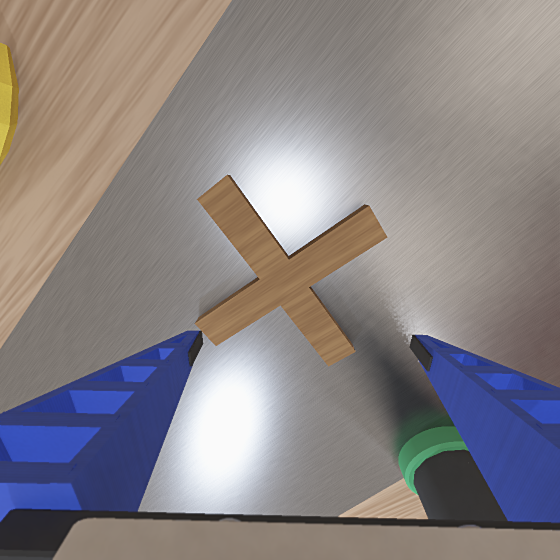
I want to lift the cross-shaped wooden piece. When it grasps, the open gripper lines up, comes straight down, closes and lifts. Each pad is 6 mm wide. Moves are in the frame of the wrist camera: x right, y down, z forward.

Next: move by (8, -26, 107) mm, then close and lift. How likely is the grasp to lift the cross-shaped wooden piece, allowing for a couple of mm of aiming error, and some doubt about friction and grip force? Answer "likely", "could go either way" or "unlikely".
could go either way

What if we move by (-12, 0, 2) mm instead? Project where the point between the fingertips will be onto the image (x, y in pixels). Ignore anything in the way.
(278, 338)

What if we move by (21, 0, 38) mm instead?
(336, 323)
